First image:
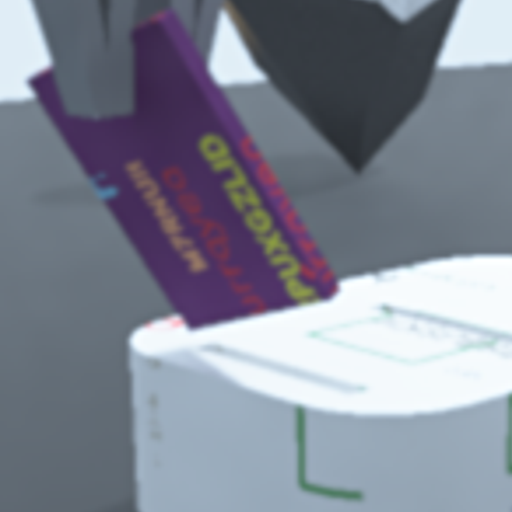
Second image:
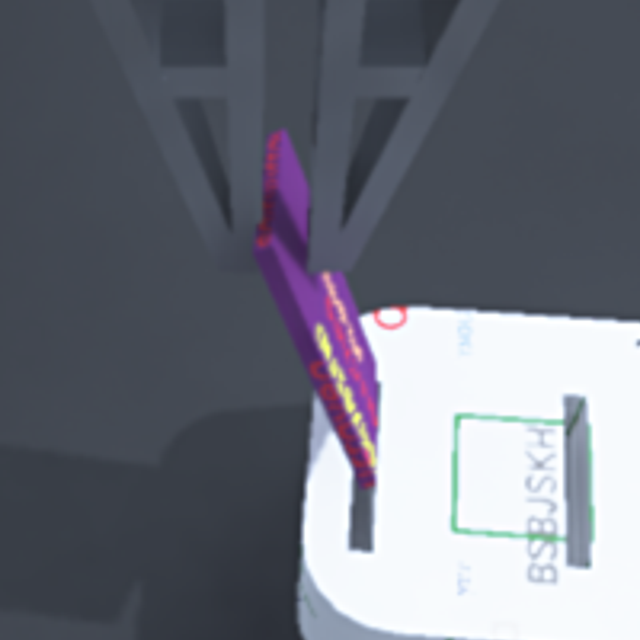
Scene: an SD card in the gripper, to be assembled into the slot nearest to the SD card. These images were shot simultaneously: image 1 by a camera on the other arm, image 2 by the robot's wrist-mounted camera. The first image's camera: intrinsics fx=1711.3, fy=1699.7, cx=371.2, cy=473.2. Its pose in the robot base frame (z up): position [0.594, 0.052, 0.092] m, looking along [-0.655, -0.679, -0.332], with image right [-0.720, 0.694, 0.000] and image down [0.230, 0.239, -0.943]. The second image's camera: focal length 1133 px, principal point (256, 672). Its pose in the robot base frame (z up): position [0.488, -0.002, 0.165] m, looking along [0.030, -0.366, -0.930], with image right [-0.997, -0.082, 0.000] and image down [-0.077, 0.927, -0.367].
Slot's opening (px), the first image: (278, 367)
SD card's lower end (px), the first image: (263, 313)
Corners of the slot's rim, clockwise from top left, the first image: (191, 347), (214, 342), (372, 388), (348, 395)
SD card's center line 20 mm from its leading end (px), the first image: (160, 150)
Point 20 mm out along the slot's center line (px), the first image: (274, 177)
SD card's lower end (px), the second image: (369, 423)
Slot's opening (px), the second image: (365, 463)
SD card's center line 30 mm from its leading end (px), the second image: (276, 202)
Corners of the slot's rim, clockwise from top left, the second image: (357, 378), (382, 380), (373, 553), (346, 551)
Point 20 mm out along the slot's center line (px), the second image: (381, 364)
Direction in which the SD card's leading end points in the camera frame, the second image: [0.39, 0.61, 0.69]
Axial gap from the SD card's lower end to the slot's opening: 5.4 mm
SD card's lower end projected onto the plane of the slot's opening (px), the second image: (365, 448)
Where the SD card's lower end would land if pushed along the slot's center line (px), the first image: (264, 363)
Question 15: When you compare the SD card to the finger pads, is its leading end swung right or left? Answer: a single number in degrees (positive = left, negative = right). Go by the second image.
-23.0
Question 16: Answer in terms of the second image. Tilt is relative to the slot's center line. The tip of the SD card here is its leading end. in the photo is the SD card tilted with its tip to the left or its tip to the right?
right
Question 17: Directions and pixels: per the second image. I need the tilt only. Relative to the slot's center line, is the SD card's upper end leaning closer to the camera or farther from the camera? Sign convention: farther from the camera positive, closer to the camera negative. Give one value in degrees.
15.3
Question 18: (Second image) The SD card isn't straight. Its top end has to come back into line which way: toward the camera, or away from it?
toward
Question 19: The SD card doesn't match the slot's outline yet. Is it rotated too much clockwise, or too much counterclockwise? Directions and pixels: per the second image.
It's rotated too much counterclockwise.
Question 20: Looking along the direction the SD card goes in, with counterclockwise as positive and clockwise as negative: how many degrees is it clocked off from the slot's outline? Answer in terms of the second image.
4.9°
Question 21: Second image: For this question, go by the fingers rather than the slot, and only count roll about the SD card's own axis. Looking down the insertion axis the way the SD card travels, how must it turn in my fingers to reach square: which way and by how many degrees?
Counterclockwise, 4.1 degrees
